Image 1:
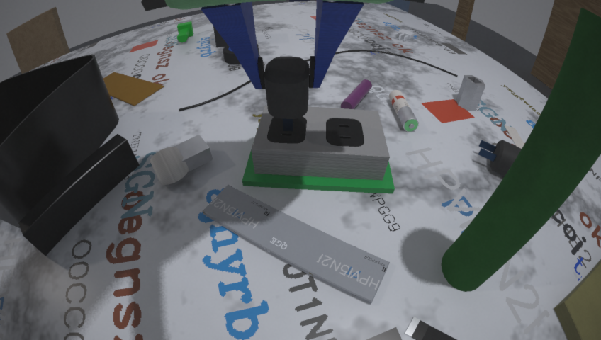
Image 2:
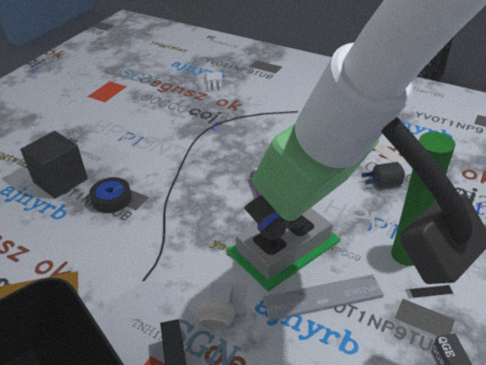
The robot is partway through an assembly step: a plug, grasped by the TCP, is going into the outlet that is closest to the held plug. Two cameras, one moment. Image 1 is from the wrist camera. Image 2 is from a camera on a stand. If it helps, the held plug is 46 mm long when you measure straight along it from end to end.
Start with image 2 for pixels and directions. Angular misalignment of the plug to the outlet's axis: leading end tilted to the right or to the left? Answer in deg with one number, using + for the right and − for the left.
-6.9
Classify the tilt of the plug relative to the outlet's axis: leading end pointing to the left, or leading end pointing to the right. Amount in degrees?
6.9° left
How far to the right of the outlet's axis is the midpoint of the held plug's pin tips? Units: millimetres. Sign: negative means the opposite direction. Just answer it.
-0.3
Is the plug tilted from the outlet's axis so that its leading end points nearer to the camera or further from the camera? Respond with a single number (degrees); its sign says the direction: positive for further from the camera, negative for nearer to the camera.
7.1
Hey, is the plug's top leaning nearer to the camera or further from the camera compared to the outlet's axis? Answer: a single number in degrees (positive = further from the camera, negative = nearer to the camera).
-7.1
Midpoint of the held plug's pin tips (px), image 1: (289, 123)
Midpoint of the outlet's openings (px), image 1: (287, 128)
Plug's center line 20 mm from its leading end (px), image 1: (288, 101)
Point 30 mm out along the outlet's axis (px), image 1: (286, 89)
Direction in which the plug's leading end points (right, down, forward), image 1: [0.01, 0.57, 0.82]
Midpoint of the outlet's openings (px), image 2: (269, 241)
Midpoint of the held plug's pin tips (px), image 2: (269, 238)
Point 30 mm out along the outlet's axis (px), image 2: (269, 220)
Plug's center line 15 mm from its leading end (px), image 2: (271, 229)
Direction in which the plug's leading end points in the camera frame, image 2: [-0.09, 0.65, 0.75]
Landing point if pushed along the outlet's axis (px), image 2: (269, 240)
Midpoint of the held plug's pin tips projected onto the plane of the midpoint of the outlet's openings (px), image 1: (289, 127)
